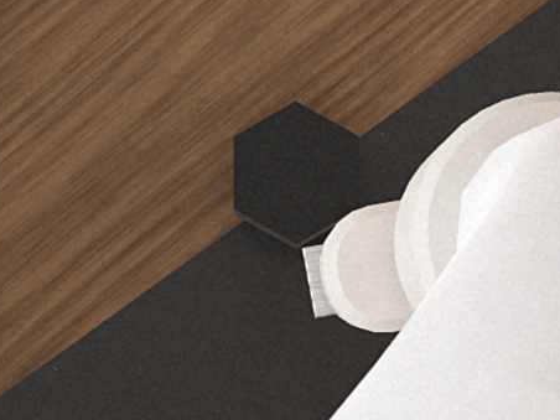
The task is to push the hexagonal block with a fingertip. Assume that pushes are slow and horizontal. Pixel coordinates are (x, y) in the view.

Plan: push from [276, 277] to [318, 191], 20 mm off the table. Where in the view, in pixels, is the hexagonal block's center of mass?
[295, 177]

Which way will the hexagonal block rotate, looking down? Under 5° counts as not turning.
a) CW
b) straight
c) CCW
c
